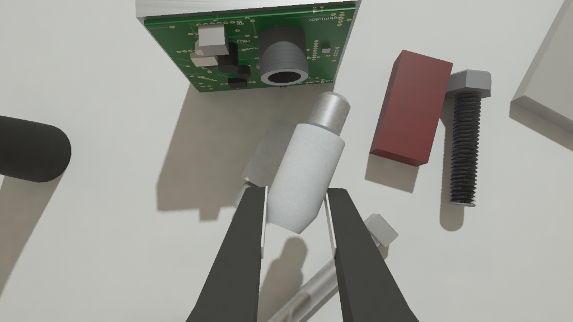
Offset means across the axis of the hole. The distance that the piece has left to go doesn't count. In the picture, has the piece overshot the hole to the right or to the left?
It has overshot to the right.
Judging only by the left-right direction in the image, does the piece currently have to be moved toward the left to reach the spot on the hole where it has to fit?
Yes
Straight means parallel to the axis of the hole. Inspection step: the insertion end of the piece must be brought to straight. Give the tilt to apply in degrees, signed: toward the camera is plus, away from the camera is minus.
5°
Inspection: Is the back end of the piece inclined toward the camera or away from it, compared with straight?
The back end is inclined 5° toward the camera.
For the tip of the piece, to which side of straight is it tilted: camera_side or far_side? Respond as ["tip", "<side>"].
["tip", "far_side"]
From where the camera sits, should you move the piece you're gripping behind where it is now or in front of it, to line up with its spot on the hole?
Behind
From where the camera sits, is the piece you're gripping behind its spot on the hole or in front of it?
In front
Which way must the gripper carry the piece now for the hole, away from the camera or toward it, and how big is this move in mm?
Away from the camera, 6.0 mm.
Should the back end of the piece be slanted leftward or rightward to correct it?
It should be slanted rightward.
